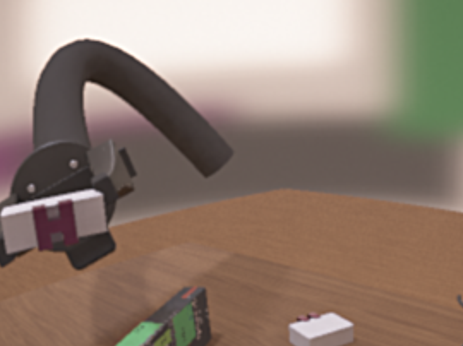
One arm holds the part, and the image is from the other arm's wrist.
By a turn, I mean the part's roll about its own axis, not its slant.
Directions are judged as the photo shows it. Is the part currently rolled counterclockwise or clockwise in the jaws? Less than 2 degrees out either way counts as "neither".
clockwise
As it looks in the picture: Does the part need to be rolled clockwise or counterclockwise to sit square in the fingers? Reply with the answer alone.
counterclockwise
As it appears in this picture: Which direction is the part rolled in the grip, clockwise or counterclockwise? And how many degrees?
clockwise, 19 degrees
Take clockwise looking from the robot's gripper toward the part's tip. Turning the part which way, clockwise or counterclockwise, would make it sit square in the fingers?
clockwise
